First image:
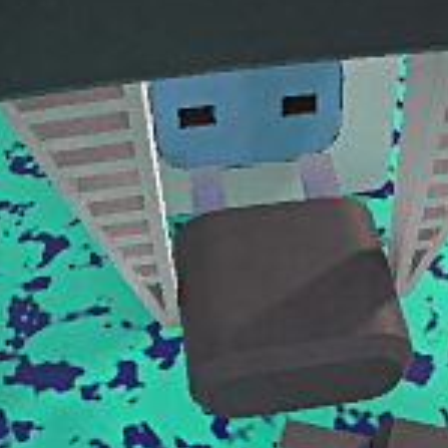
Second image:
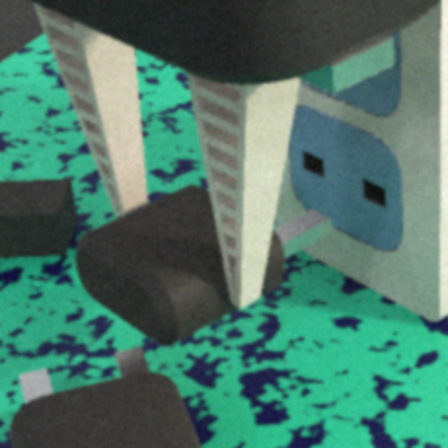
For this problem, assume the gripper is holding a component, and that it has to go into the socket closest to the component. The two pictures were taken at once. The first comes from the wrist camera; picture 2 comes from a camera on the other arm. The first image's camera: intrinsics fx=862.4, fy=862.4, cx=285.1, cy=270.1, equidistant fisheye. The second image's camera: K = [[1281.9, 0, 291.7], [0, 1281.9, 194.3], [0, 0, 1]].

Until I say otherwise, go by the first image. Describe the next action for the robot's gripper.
It's lined up and straight, so push it straight in.
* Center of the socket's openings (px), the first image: (248, 110)
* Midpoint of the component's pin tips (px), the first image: (259, 165)
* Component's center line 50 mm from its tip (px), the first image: (302, 376)
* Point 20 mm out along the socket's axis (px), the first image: (261, 175)
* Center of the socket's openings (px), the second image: (343, 178)
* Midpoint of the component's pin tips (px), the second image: (292, 204)
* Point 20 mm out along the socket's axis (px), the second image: (284, 208)
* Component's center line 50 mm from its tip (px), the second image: (125, 288)
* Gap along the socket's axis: 17 mm
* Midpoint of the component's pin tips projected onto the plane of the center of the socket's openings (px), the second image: (343, 178)
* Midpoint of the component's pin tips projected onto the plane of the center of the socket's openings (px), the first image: (248, 111)
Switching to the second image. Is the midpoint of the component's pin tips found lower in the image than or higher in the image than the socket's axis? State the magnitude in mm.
0 mm
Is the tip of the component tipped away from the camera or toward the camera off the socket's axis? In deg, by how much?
0°
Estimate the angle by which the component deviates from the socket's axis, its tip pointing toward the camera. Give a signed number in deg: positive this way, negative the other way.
0
